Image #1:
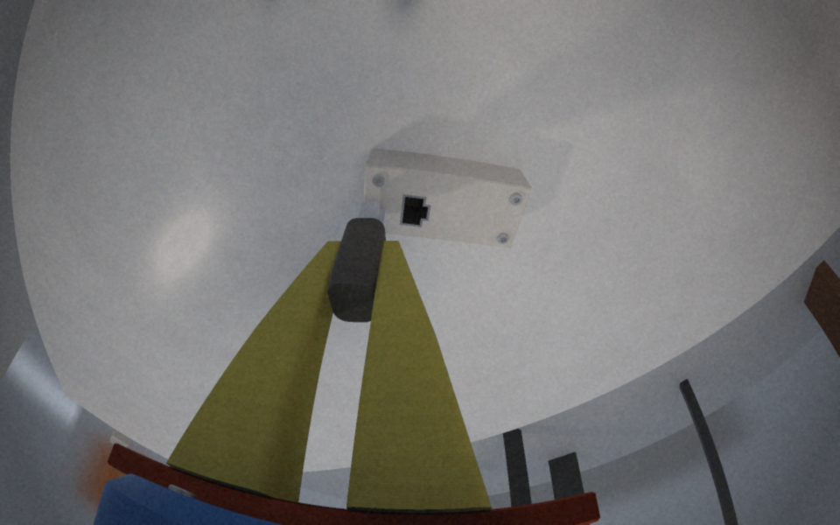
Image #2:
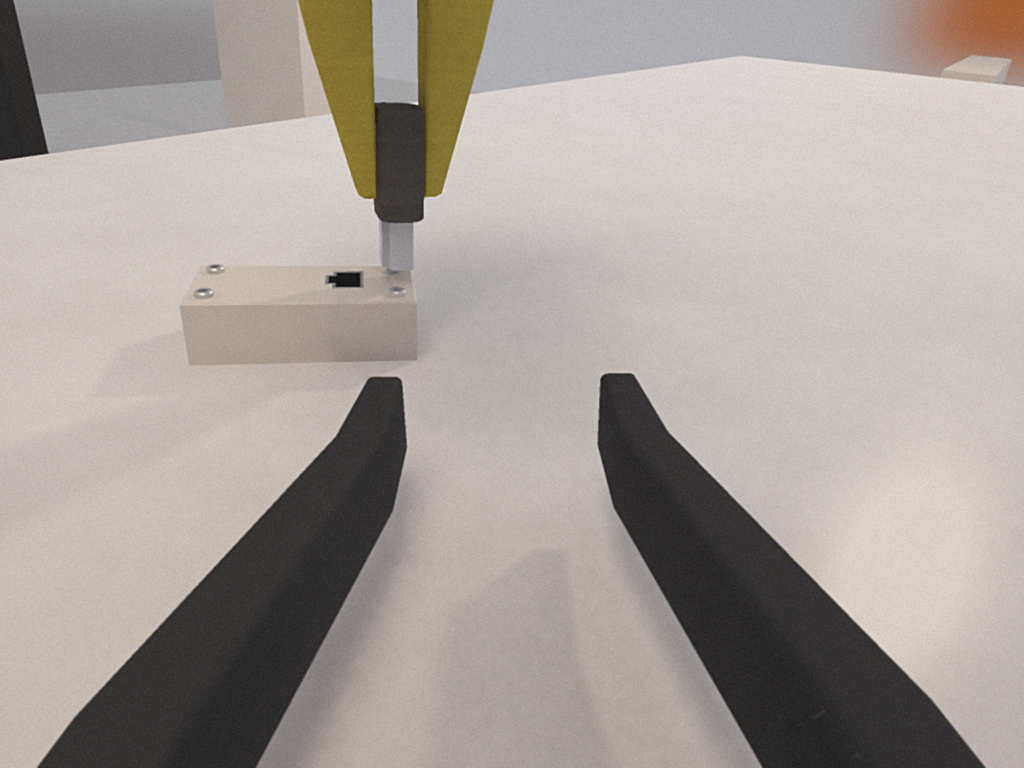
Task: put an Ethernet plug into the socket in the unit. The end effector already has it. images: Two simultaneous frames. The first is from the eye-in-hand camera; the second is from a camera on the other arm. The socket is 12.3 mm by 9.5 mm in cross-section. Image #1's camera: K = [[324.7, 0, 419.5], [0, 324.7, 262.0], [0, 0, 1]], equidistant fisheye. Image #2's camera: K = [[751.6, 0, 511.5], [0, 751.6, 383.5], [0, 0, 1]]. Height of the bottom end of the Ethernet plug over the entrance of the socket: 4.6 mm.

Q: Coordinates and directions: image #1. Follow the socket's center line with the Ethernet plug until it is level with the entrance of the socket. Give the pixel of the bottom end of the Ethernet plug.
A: [373, 208]

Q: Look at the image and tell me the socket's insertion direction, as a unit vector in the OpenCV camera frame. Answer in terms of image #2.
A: [-0.06, 0.88, 0.48]

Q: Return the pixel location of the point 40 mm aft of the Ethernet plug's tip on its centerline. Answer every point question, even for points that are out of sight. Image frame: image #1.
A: [355, 289]

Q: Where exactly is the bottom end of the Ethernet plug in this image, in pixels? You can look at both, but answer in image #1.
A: [372, 214]

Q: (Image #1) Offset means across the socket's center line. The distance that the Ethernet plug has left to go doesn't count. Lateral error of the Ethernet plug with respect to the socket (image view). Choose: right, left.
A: Left

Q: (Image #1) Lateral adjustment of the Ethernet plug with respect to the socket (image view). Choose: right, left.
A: Right

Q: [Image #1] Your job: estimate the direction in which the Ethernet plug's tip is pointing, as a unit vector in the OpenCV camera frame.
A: [0.01, -0.66, 0.75]

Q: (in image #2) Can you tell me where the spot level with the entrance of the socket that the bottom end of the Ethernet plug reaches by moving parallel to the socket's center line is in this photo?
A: [399, 278]

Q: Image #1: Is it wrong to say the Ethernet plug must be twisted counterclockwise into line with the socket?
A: Yes

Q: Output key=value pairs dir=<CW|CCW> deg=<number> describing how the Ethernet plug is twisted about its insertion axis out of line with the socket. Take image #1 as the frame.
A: dir=CCW deg=7.6

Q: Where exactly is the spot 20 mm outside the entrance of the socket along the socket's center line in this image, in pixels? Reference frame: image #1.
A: [411, 240]

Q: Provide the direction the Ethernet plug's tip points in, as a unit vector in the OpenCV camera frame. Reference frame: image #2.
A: [-0.06, 0.89, 0.45]

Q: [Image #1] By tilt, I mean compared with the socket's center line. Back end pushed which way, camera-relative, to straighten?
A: Toward the camera.

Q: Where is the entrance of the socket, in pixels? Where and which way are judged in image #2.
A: [348, 279]

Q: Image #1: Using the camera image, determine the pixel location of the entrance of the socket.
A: [412, 211]

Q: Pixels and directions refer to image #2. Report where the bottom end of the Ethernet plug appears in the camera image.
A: [399, 264]

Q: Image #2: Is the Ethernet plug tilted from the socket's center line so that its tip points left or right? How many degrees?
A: left, 0.2°
